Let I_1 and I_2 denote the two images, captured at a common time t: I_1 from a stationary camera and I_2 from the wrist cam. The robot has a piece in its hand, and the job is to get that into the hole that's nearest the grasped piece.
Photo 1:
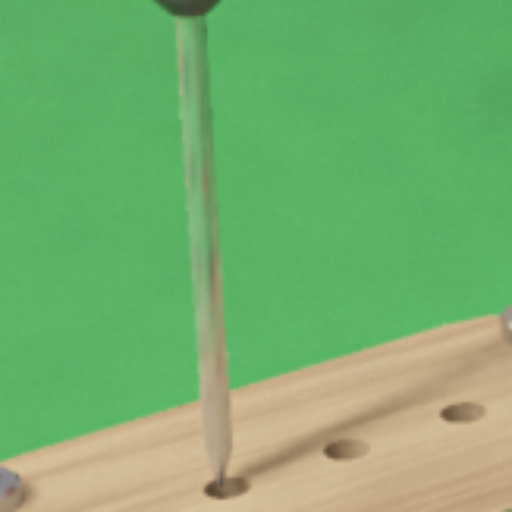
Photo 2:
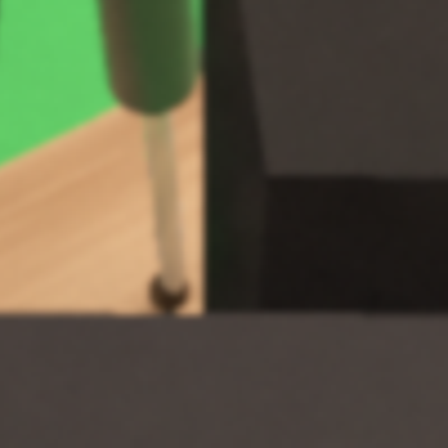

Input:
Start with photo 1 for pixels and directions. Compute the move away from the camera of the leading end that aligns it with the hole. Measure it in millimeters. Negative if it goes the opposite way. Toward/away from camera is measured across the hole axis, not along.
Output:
-0.2

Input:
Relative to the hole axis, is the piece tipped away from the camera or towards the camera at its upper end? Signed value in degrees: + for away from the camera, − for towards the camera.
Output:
-1
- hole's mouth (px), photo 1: [227, 487]
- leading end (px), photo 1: [220, 485]
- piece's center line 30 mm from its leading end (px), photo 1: [193, 73]
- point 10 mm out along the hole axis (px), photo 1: [210, 356]
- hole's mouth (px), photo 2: [169, 290]
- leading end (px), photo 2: [175, 292]
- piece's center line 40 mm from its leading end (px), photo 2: [149, 41]
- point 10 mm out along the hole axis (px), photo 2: [171, 236]
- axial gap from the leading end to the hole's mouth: 0.2 mm
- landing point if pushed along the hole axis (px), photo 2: [175, 293]
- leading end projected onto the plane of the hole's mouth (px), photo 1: [221, 487]

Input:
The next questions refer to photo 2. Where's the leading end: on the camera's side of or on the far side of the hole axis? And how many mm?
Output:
camera's side, 0.2 mm
